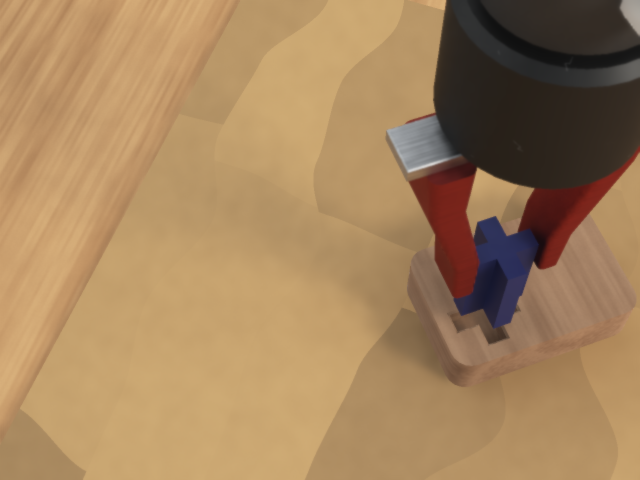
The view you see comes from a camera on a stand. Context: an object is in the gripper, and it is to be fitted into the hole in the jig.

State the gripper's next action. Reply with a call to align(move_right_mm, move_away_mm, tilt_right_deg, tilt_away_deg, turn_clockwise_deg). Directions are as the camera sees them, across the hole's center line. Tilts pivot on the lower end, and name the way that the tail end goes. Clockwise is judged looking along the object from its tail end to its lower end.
align(0.2, 0.0, 0, 0, 0)
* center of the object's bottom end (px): (487, 297)
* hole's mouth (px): (483, 312)
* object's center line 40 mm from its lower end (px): (501, 248)
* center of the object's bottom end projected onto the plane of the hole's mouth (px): (483, 311)
